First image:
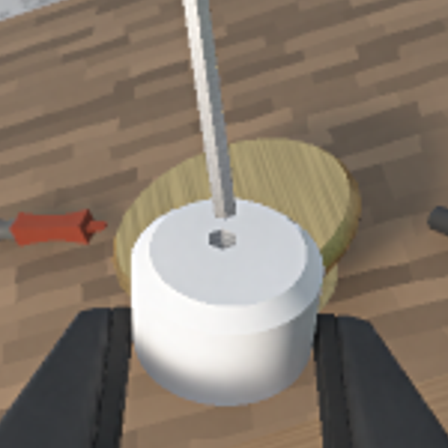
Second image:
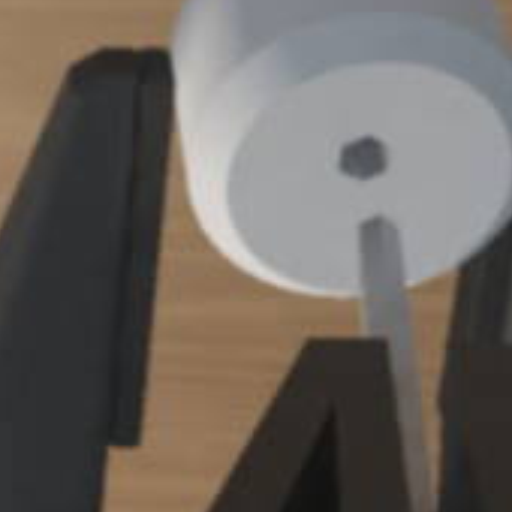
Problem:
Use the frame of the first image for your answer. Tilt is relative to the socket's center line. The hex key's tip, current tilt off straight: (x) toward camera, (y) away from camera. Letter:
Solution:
x
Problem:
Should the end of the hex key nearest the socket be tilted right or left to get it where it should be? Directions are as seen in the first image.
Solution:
left
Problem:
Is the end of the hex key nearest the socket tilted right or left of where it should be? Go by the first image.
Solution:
right
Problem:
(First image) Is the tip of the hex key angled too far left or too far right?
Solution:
Too far right
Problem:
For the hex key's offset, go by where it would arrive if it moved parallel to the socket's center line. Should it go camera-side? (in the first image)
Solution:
No.
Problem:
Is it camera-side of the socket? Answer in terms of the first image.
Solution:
Yes.
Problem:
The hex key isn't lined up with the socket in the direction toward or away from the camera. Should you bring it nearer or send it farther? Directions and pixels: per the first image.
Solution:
Farther
